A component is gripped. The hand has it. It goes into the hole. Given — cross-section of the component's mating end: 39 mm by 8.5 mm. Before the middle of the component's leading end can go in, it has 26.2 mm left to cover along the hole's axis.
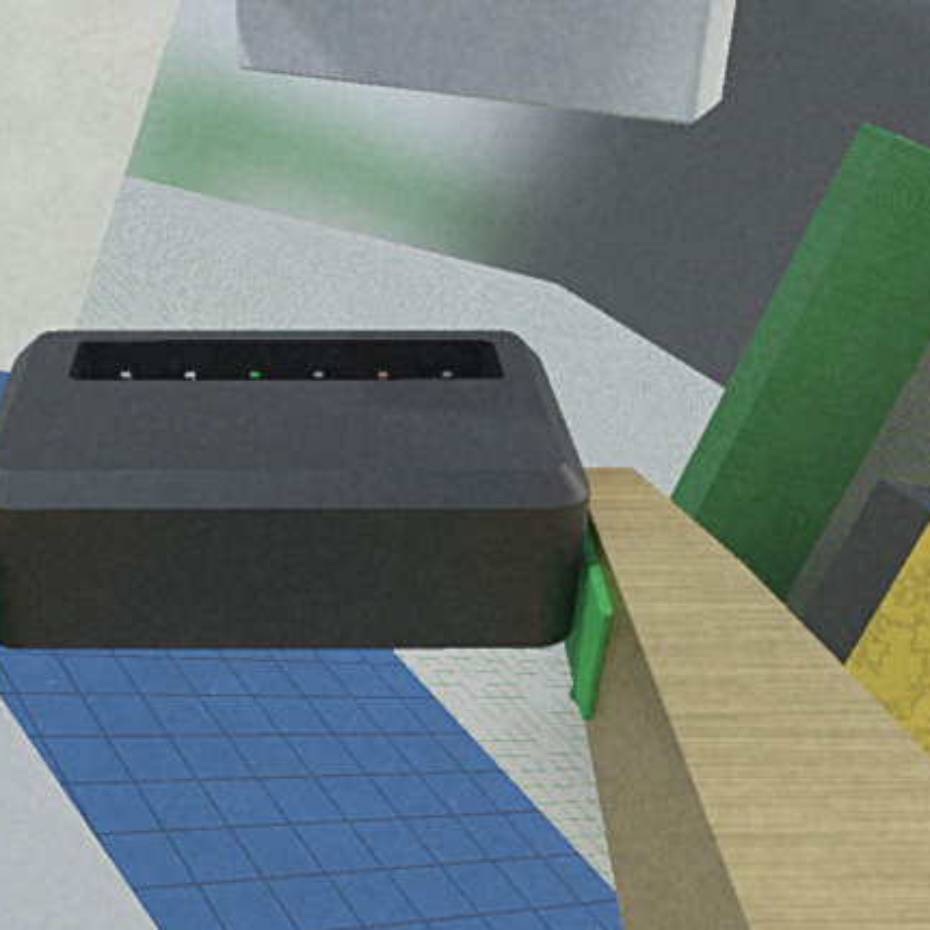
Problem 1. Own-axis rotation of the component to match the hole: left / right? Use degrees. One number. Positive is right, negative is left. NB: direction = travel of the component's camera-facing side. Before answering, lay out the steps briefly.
Across its leading end, its midline runs from (258, 59) to (708, 113)
Matched to the hole, that would run from (226, 84) to (708, 84)
So it's rolled about 29° left
Answer: 29

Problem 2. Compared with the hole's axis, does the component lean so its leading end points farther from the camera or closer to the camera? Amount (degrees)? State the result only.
1° closer

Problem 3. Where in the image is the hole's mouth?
(286, 359)

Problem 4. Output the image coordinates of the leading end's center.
(467, 84)

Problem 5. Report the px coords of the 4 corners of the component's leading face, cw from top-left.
(233, 69), (282, 51), (722, 101), (693, 126)

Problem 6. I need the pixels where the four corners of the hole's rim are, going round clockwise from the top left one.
(79, 340), (493, 339), (506, 380), (67, 380)

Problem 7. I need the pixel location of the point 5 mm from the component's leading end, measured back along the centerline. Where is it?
(471, 20)

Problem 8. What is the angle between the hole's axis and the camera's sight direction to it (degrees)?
66

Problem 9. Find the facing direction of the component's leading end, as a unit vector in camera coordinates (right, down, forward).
[0.00, 0.87, 0.49]

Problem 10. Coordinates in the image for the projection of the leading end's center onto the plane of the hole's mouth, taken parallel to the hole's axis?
(448, 380)

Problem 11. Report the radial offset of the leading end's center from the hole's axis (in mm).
15.2
